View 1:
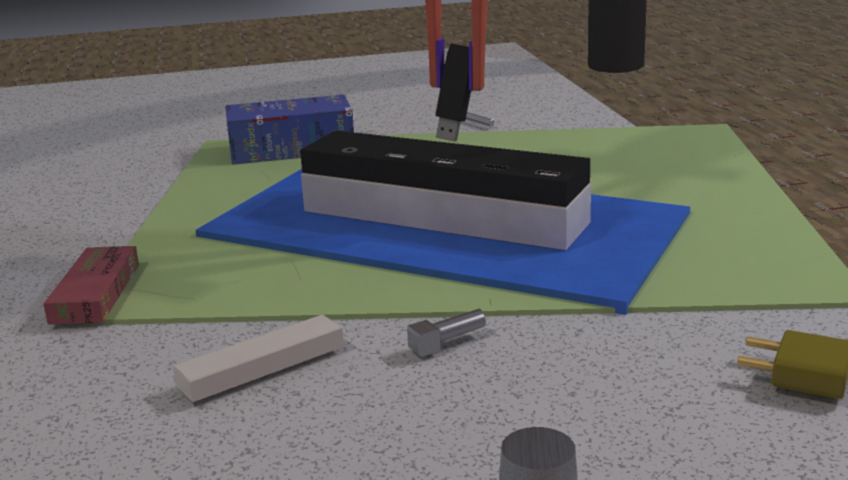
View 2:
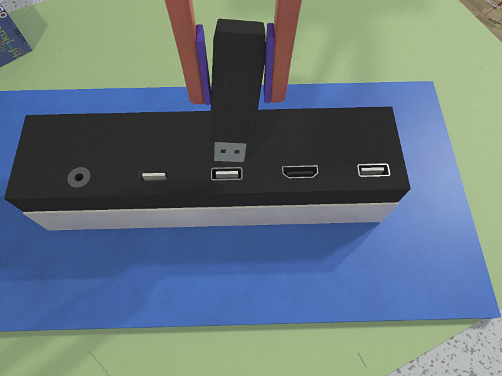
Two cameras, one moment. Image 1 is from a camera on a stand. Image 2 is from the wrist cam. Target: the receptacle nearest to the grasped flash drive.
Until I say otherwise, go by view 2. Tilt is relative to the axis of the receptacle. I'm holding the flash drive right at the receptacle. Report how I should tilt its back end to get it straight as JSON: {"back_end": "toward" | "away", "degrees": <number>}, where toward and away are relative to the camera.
{"back_end": "toward", "degrees": 16}

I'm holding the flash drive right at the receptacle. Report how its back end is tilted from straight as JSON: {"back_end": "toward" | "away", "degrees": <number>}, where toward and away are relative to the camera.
{"back_end": "away", "degrees": 16}

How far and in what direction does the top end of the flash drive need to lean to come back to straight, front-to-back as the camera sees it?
16° toward the camera

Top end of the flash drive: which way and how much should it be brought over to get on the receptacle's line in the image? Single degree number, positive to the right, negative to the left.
-8°

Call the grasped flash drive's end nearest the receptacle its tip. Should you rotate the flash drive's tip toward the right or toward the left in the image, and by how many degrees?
Toward the right, 8°

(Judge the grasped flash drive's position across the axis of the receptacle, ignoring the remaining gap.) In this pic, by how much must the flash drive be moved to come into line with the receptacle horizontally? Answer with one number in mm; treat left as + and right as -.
+1.6 mm

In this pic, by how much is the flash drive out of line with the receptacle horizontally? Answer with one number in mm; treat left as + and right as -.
-1.6 mm
